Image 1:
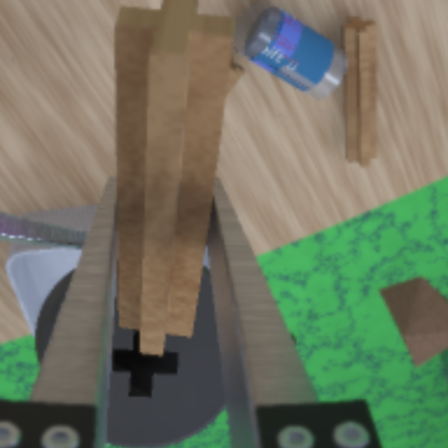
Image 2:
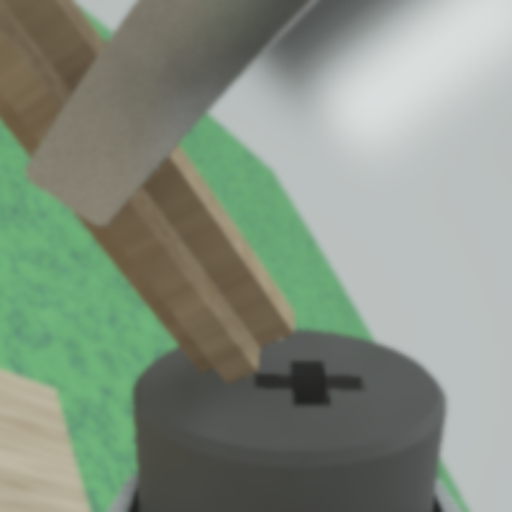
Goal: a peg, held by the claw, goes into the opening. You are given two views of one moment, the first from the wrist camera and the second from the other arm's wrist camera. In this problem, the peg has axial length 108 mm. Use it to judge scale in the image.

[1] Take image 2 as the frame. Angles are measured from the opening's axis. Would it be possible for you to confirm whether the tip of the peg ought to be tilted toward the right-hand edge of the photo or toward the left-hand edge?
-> It ought to be tilted toward the left-hand edge.

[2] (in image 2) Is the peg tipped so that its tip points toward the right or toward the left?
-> Its tip points toward the right.

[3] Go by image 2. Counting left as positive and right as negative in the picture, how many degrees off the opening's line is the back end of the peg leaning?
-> 31°

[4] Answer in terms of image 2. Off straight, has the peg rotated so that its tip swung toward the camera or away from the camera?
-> Away from the camera

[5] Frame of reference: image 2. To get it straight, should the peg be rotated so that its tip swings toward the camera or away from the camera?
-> Toward the camera

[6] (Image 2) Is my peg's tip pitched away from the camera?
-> Yes.

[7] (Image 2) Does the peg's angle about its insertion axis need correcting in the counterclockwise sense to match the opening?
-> Yes.

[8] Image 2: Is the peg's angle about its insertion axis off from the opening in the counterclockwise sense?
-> No.

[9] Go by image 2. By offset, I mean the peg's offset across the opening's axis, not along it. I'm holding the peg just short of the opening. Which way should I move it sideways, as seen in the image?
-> Right.

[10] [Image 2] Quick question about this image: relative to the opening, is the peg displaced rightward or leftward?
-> It's displaced leftward.

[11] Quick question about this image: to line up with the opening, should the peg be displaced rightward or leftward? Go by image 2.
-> It should be displaced rightward.

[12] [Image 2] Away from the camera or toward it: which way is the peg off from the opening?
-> away

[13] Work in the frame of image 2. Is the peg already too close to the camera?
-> No

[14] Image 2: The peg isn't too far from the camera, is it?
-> Yes, it is.

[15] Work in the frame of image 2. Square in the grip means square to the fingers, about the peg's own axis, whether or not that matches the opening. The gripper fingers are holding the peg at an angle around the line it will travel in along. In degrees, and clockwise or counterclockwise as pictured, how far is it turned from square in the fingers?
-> 8 degrees, clockwise

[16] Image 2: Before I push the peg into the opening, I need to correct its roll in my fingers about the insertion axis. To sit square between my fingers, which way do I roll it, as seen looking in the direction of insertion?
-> Counterclockwise
